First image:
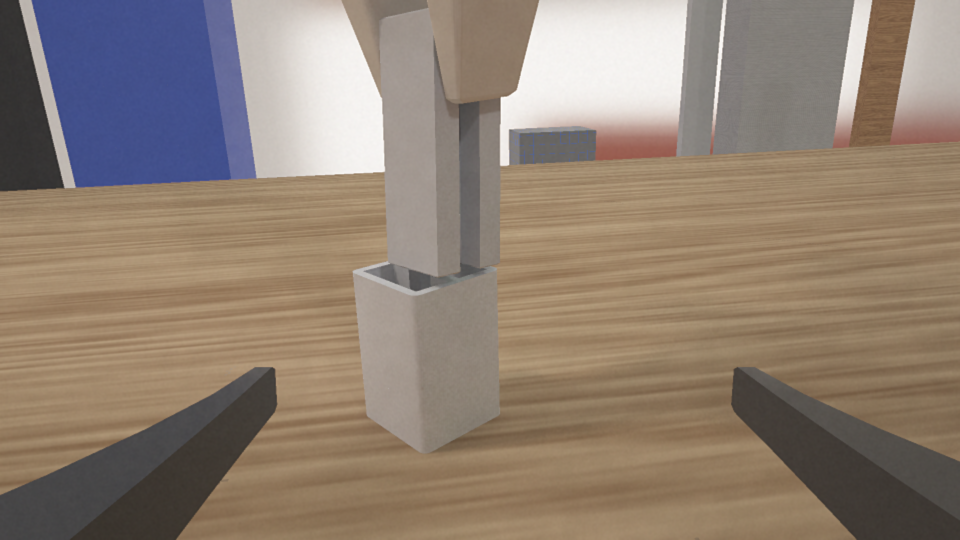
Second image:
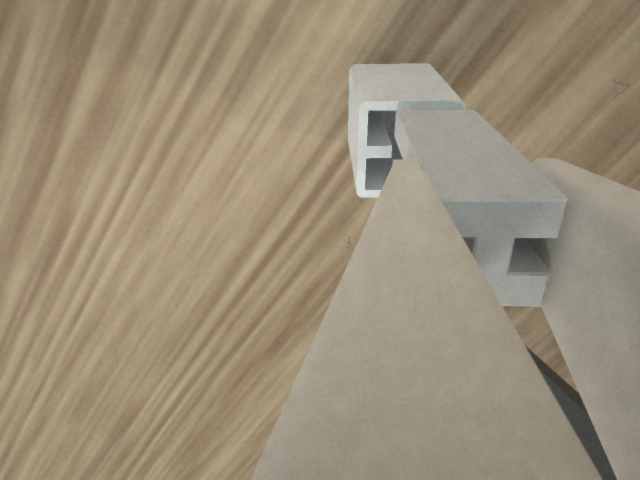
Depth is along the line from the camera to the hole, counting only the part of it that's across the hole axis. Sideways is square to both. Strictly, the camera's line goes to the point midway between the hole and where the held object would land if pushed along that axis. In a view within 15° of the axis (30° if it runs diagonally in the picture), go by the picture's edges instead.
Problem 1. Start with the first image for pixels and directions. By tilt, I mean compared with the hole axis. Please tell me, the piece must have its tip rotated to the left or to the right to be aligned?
To the right.

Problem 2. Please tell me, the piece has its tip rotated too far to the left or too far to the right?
Too far to the left.

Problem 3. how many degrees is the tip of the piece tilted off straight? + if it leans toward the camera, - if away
+4°

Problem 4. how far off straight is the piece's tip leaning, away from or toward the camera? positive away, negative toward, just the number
-4°

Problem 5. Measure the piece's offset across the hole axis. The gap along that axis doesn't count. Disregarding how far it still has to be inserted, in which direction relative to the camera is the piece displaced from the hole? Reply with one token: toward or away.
toward

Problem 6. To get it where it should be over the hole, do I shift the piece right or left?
left
